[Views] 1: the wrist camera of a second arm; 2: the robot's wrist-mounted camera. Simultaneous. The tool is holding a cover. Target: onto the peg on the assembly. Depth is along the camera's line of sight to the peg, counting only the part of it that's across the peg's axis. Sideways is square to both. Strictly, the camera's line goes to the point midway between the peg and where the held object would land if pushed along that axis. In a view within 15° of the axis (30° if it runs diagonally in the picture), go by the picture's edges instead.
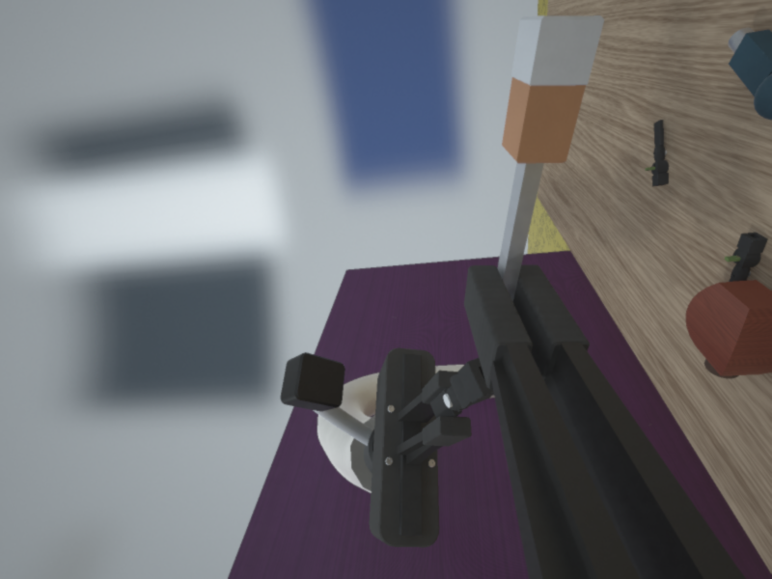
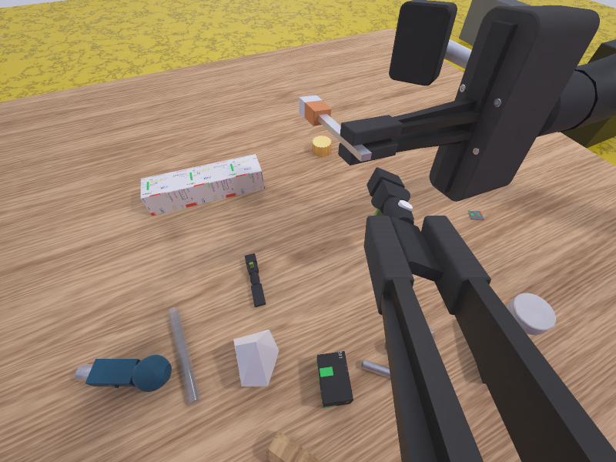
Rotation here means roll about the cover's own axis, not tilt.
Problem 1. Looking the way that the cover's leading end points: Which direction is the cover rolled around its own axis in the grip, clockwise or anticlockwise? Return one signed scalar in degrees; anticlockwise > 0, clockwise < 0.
-23

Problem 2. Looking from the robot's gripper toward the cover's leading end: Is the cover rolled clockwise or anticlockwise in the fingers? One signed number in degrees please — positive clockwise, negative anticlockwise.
+23

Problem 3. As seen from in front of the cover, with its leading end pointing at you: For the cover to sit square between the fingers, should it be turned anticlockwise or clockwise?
clockwise

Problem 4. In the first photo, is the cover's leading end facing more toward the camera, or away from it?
toward
